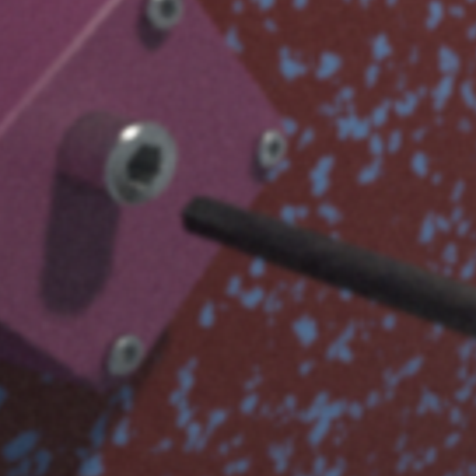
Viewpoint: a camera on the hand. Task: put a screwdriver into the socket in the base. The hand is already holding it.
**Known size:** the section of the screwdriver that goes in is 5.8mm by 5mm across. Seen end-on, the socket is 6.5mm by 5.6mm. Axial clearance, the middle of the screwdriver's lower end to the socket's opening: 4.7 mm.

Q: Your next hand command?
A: Swing the screwdriver's back end 3° toward the top of the picture and 9° to the far side, pivoting on its tip. Move the screwdriver 4.2 mm toward the top of the picture and 6.1 mm to the near side. Then guide it straight in.
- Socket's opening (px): [145, 165]
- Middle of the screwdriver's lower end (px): [196, 213]
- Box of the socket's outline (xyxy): [125, 143, 163, 187]
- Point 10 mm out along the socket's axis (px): [211, 184]
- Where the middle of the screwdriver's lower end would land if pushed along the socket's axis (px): [166, 204]
